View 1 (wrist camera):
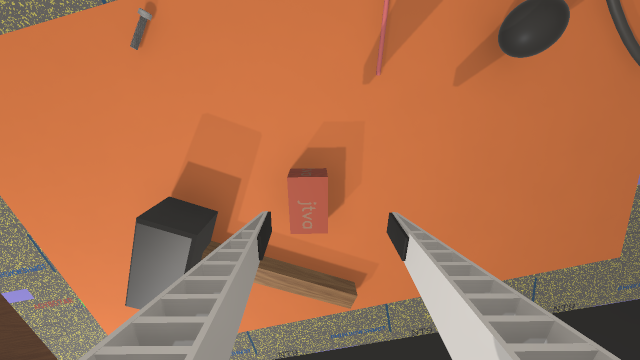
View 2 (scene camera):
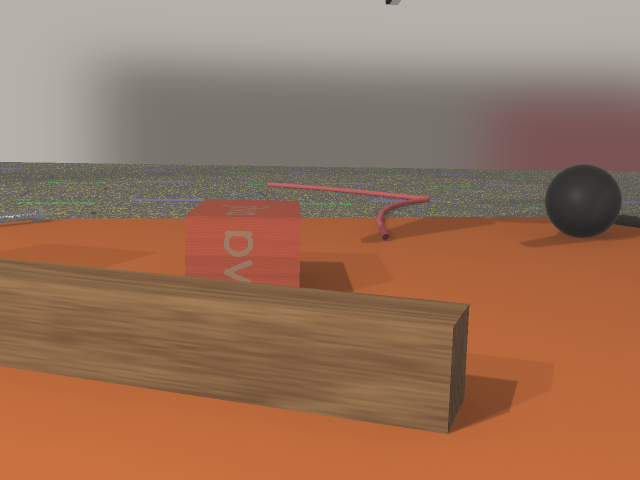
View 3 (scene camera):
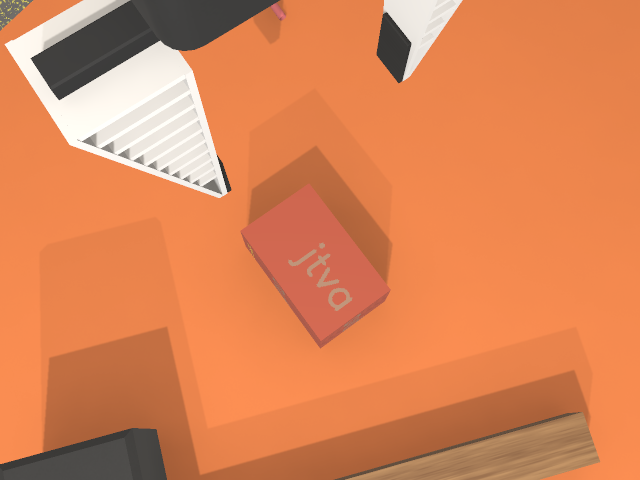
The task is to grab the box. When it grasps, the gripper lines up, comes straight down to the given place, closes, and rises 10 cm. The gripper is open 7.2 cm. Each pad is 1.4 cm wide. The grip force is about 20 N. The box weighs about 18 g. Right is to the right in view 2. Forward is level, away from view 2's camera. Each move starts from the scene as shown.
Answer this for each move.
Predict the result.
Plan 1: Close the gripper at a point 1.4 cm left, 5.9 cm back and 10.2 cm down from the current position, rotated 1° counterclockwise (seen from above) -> It's held firmly, and lifts cleanly.
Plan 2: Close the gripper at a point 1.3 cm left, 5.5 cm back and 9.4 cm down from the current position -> It's held firmly, and lifts cleanly.
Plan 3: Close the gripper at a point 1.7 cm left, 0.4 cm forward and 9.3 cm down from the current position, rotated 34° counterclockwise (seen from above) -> A finger catches its edge, and pushes it aside.
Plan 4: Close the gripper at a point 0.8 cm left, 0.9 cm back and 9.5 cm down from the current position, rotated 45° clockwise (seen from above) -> It slips out as the fingers close.
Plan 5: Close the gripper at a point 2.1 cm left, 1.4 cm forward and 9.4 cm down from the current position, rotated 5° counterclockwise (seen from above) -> The fingers miss it, and close on air.
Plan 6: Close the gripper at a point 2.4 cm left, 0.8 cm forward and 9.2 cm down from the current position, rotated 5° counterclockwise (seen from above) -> A finger catches its edge, and pushes it aside.
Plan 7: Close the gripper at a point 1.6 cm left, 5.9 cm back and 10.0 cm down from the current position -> It's held firmly, and lifts cleanly.
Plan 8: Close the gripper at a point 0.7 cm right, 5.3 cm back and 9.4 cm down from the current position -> A finger hits the box on the way in.
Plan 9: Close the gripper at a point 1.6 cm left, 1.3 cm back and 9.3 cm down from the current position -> It's held firmly, and lifts cleanly.
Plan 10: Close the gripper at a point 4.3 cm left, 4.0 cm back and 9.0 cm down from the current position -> A finger hits the box on the way in.
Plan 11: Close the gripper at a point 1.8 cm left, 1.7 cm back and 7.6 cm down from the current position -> The fingers miss it, and close on air.
